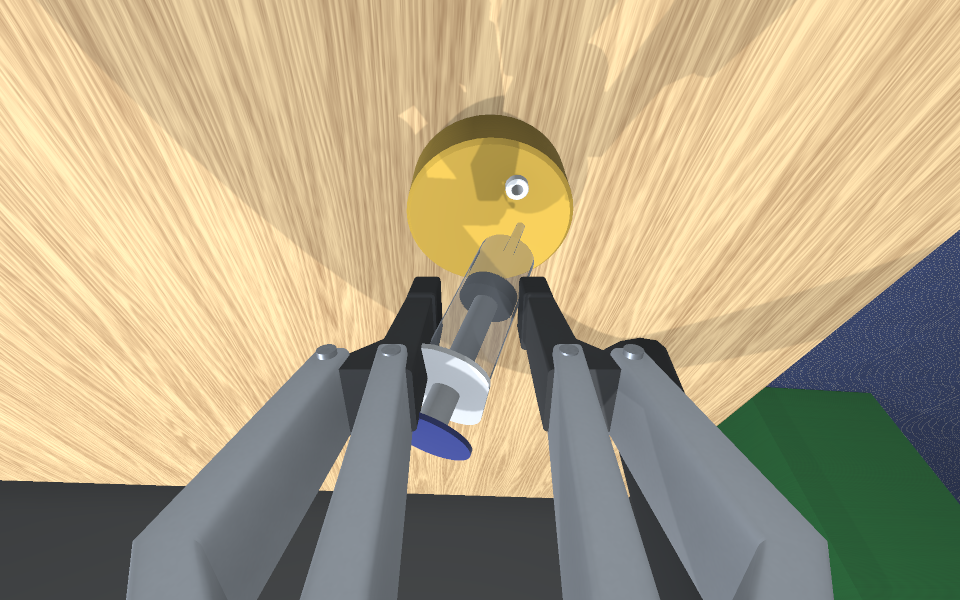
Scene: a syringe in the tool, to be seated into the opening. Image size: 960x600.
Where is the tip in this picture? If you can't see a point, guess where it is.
(520, 225)

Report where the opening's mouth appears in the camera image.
(517, 190)

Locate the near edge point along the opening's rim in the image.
(516, 184)

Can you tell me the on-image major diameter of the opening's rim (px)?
12 px

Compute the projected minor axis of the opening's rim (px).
11 px

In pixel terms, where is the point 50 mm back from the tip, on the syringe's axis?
(482, 310)

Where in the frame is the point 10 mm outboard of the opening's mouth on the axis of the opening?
(518, 202)

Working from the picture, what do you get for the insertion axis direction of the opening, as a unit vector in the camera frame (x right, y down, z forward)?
[0.00, -0.72, 0.69]

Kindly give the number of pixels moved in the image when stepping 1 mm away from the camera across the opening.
2.1

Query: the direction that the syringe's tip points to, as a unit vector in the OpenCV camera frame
[0.34, -0.72, 0.60]

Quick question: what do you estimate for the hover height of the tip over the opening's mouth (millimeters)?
10.0 mm

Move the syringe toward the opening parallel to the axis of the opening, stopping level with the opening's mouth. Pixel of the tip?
(519, 212)

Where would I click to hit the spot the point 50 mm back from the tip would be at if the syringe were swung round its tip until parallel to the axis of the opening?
(531, 310)

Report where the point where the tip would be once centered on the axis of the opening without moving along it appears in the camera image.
(518, 202)

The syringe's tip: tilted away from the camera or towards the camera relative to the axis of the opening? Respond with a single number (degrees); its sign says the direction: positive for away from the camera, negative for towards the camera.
-0.1

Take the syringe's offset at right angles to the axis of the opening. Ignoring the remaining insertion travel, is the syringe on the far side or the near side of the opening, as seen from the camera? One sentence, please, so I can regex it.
It is on the far side.

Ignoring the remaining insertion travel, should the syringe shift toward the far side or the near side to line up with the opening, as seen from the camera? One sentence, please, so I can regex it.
It should shift toward the near side.
